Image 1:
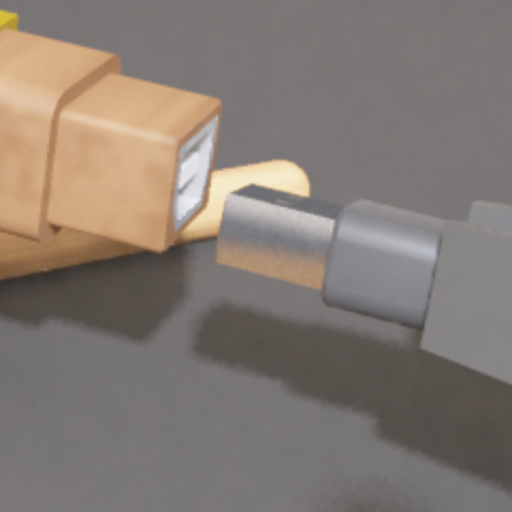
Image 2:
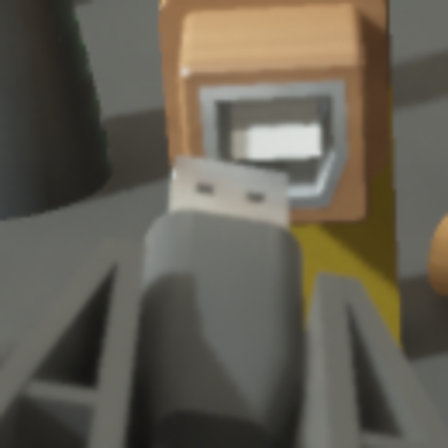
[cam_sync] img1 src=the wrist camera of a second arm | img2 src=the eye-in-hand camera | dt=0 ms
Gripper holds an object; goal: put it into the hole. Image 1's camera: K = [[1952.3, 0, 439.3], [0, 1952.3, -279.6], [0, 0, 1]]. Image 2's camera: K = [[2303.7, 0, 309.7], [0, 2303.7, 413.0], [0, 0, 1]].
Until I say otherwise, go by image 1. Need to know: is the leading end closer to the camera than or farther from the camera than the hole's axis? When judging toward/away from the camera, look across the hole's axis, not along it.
Closer

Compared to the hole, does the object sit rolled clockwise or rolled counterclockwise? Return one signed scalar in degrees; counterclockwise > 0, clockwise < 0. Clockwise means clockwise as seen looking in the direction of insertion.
-13

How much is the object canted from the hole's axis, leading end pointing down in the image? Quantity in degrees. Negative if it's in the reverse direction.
0
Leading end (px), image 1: (230, 222)
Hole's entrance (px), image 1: (193, 175)
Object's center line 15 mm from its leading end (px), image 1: (367, 257)
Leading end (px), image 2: (223, 209)
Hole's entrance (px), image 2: (275, 147)
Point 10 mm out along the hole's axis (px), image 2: (275, 200)
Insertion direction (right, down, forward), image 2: [-0.01, -0.47, 0.88]
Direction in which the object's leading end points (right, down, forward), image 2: [-0.01, -0.47, 0.88]
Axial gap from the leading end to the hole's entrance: 0.0060 m
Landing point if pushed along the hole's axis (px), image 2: (225, 178)
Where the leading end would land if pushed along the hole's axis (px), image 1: (176, 208)

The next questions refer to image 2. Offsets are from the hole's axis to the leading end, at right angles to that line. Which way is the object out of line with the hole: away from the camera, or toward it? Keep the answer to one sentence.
It is out of line away from the camera.

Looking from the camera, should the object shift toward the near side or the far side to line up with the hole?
Near side
